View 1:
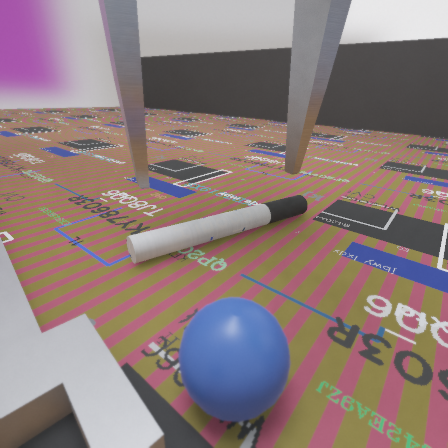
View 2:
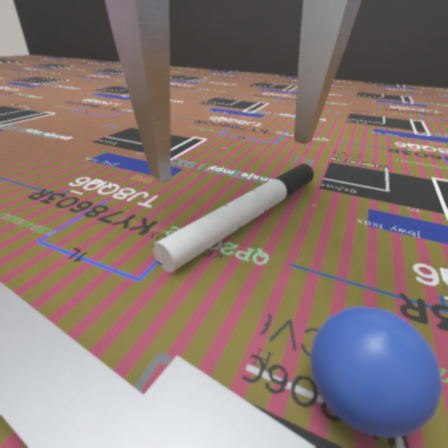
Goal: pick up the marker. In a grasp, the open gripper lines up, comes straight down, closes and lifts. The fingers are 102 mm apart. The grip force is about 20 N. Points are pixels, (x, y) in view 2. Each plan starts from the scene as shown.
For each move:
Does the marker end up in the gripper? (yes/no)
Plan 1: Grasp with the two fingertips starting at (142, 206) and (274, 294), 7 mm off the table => yes
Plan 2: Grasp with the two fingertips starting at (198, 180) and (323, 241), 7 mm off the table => yes
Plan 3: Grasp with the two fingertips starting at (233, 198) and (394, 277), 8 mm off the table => yes
